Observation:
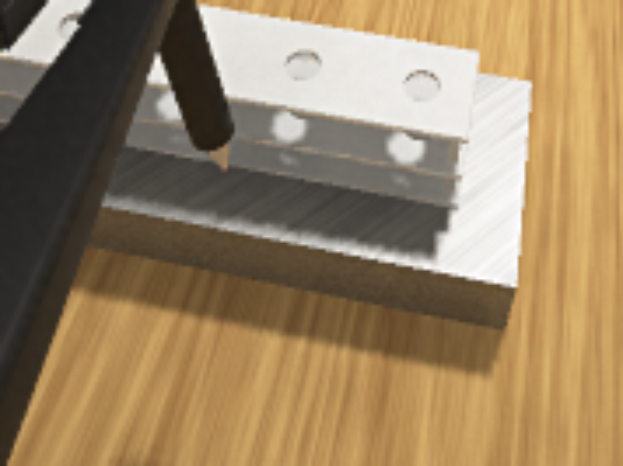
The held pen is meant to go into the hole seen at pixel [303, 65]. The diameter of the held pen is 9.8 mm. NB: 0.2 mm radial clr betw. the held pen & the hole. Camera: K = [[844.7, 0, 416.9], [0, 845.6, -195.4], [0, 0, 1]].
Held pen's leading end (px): (224, 168)
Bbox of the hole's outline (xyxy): [285, 50, 321, 81]
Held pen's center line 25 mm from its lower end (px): (204, 106)
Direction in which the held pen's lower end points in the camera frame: [0.04, 0.79, 0.61]
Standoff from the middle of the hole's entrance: 16 mm
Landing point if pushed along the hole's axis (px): (231, 202)
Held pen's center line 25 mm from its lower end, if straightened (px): (213, 107)

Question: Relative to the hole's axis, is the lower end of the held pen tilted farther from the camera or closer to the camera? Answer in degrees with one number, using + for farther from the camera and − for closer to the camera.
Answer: -2

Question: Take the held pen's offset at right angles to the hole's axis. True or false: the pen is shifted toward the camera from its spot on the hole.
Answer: True

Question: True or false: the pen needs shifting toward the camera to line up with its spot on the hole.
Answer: False

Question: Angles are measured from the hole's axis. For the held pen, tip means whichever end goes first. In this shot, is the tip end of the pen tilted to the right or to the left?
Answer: It's tilted to the right.

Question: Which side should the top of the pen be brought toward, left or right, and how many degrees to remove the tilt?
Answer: Right, 4°
